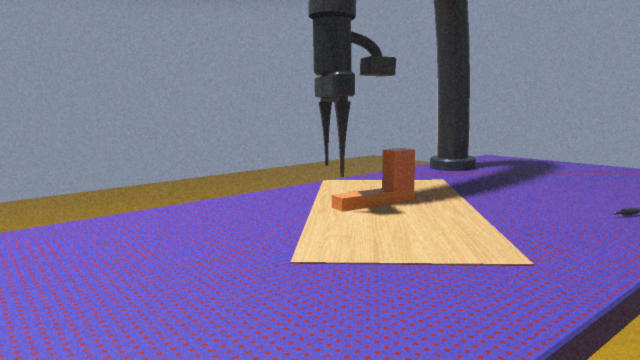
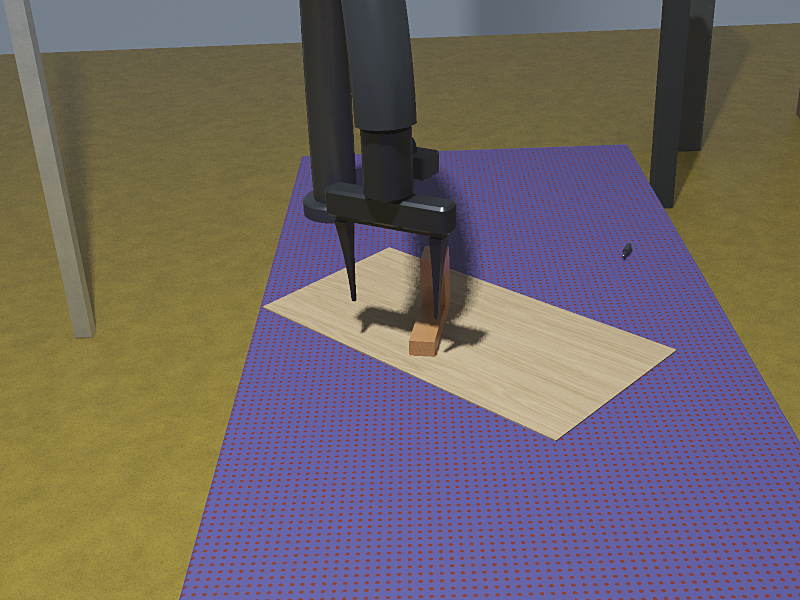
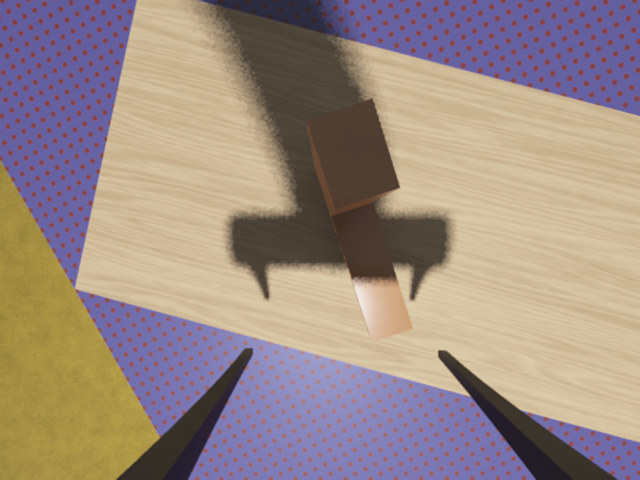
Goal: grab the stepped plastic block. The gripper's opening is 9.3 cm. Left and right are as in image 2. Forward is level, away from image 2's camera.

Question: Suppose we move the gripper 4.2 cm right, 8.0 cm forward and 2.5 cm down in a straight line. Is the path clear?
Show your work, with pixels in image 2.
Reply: Path of the gripper's tip: (394, 309) to (433, 294)
Height above the table: 4.6 cm to 2.0 cm
Nothing is in the way.
Answer: Yes.
